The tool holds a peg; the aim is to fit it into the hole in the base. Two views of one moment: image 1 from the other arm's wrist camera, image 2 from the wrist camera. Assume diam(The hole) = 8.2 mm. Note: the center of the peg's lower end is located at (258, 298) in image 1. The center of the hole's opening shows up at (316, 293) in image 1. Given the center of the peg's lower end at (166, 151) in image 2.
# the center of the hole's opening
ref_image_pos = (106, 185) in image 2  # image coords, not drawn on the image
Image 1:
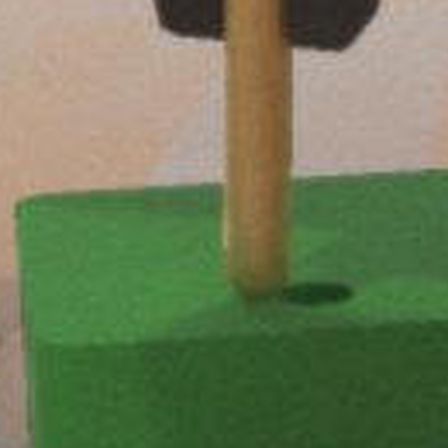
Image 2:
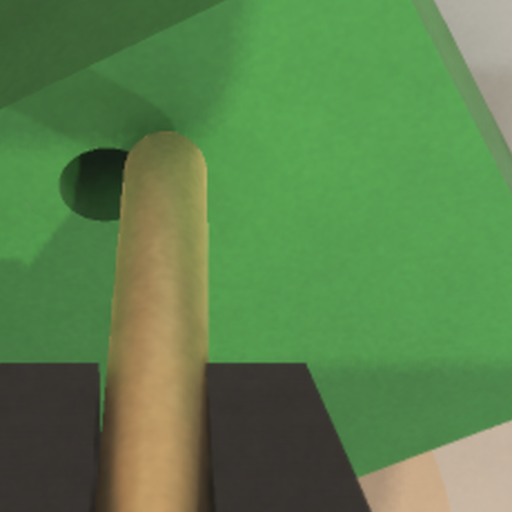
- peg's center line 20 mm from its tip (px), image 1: (258, 118)
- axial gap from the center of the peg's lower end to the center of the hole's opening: 0 mm
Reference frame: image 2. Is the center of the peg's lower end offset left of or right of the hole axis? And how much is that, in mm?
5 mm right
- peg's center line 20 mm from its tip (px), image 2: (160, 299)
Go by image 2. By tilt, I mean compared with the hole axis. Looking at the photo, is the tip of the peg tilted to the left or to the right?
To the right.
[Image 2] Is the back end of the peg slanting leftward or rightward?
It slants leftward.
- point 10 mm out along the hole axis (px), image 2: (108, 265)
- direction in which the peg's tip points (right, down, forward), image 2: [0.03, -0.51, 0.86]
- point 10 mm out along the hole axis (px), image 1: (314, 202)
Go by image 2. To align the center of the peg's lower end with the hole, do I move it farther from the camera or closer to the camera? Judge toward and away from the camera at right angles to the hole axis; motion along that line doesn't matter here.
farther
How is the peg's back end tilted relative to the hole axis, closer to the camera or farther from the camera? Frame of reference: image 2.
closer
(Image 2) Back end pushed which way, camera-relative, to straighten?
Away from the camera.
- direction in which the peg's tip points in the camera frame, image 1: [-0.01, 0.90, 0.43]
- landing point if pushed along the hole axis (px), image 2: (166, 149)
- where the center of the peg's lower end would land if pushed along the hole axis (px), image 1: (258, 300)
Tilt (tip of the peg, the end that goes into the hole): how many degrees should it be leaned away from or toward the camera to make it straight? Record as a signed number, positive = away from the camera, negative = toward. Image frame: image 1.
-7°
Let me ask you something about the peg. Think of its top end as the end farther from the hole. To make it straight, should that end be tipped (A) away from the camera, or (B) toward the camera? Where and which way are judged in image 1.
A
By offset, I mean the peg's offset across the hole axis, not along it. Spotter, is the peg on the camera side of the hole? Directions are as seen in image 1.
Yes
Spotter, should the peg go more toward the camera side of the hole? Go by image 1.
No
